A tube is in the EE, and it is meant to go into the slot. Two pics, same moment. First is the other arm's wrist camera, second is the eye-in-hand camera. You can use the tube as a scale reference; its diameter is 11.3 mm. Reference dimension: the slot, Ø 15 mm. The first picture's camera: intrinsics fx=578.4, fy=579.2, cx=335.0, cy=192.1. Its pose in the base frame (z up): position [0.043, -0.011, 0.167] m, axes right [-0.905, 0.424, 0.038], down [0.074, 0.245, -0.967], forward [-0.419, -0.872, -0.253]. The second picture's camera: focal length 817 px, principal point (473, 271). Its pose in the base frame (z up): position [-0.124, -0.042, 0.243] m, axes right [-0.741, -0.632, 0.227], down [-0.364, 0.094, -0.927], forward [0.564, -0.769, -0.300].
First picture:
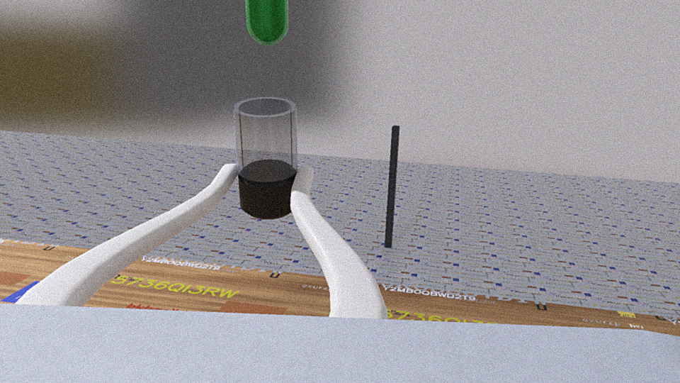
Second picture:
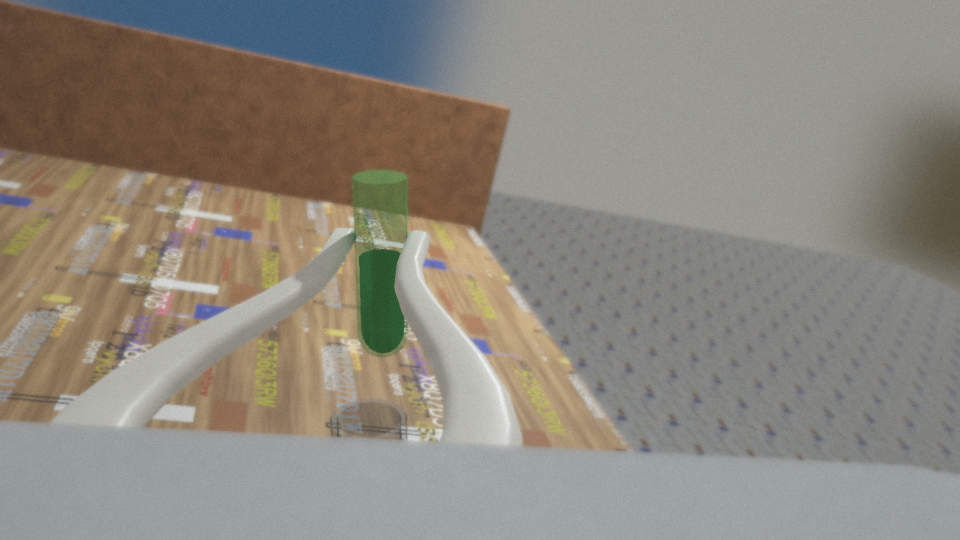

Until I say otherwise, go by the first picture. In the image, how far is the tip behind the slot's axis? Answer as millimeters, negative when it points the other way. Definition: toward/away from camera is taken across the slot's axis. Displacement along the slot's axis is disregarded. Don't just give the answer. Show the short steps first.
The first picture: tip at (268, 44), slot at (265, 106)
The second picture: tip at (383, 353), slot at (368, 418)
Let g be the gap along the axis, d the offset away from the first picture's camera, and s the offset to the right in the first picture
s ≈ 1.7 mm
In the first picture it looks 17.1 mm out along the axis: 0.95 g + 0.32 d = 17.1
In the second picture it looks 3.7 mm across the axis (right is positive): 0.92 d + 0.4 s = 3.7
Solving: g = 16.9 mm, d = 3.3 mm
=> +3.3

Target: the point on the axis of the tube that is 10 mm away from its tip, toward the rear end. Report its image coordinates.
(266, 6)

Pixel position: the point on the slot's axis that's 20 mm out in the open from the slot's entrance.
(261, 35)

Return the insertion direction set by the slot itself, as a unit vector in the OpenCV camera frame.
[-0.01, 0.89, 0.45]

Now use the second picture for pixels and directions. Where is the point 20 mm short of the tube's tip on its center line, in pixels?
(381, 272)

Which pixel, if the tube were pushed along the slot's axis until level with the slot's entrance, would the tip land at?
(384, 418)

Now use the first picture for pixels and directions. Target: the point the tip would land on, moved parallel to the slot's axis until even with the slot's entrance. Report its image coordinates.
(270, 102)
